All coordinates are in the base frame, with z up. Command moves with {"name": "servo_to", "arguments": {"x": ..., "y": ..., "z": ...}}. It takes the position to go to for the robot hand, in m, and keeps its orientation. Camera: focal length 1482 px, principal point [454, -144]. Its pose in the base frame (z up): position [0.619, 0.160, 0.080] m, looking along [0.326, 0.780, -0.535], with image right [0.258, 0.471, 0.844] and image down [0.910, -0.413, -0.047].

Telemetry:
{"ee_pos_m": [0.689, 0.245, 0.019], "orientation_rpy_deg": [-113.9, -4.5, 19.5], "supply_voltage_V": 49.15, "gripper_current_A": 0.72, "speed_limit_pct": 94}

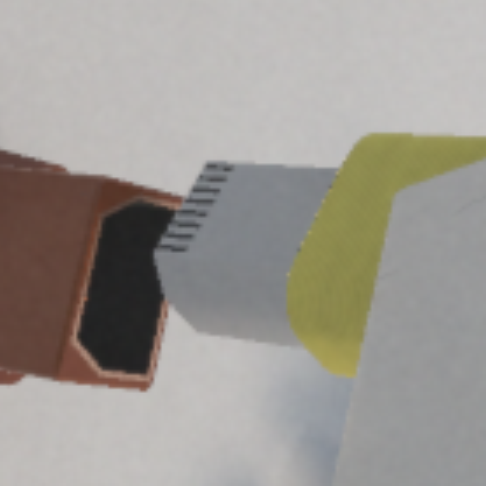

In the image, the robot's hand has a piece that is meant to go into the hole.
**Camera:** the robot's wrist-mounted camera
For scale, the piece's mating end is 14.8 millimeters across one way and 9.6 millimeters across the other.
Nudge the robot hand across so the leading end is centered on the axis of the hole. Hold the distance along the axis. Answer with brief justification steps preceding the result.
Now at [0.689, 0.245, 0.019]
Move by [0.002, -0.006, 0.000]
x: 0.689 + 0.002 = 0.691
y: 0.245 - 0.006 = 0.239
z: 0.019 + 0.000 = 0.019
Answer: {"name": "servo_to", "arguments": {"x": 0.691, "y": 0.239, "z": 0.019}}
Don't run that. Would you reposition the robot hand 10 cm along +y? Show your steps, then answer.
Now at [0.689, 0.245, 0.019]
Move by [0.000, 0.100, 0.000]
x: 0.689 + 0.000 = 0.689
y: 0.245 + 0.100 = 0.345
z: 0.019 + 0.000 = 0.019
Answer: {"name": "servo_to", "arguments": {"x": 0.689, "y": 0.345, "z": 0.019}}
